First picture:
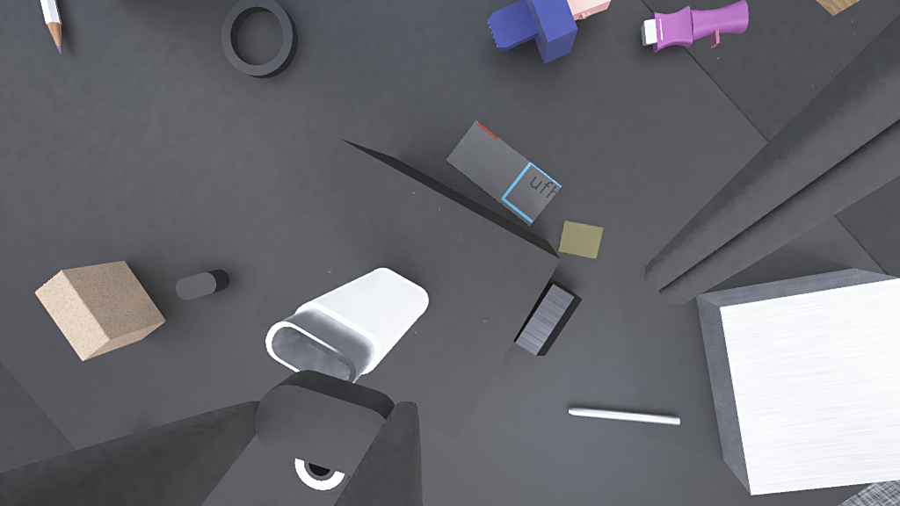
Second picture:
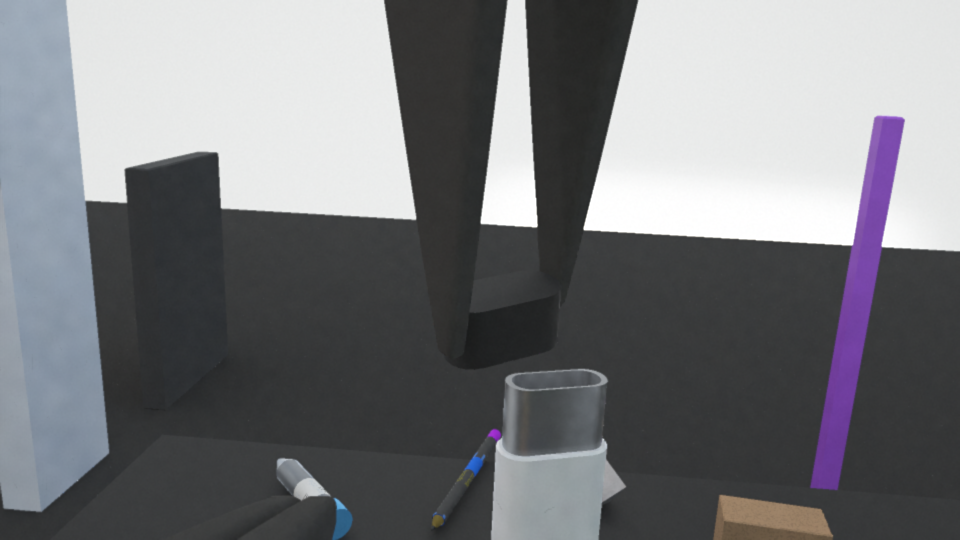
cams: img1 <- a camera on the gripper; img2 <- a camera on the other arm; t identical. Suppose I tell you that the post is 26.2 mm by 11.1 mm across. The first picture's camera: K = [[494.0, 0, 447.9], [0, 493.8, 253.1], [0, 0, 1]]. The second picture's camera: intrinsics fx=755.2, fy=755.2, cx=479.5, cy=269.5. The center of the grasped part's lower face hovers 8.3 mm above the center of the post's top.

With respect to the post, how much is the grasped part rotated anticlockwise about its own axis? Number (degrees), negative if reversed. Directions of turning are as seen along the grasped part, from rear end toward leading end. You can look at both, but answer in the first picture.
11
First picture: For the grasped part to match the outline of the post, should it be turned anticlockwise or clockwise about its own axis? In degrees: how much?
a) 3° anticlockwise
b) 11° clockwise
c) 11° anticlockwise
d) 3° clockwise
b
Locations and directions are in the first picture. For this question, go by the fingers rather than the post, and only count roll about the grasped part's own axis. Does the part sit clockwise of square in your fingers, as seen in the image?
Yes
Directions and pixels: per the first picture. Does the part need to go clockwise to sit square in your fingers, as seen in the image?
No
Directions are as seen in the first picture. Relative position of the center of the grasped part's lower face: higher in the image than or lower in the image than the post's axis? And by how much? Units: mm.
10 mm lower
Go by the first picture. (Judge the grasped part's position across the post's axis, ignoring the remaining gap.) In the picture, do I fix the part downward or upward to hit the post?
Fix it upward in the picture.
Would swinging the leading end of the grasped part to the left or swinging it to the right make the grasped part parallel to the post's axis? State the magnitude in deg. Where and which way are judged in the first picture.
9° right
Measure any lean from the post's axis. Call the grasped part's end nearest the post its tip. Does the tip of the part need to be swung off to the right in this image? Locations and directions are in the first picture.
Yes.
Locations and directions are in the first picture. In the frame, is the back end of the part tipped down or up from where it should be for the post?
up
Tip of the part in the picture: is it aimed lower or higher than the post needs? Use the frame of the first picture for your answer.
lower
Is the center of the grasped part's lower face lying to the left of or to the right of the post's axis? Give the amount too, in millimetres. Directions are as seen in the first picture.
11 mm right
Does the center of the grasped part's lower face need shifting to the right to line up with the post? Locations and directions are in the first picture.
No
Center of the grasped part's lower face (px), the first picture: (338, 409)
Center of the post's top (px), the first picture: (310, 357)
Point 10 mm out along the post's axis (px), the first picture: (293, 370)
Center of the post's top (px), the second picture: (556, 379)
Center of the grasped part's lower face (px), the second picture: (500, 345)
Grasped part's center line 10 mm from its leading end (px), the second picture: (501, 310)
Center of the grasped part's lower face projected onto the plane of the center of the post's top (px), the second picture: (498, 377)
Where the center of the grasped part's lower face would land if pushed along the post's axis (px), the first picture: (349, 396)
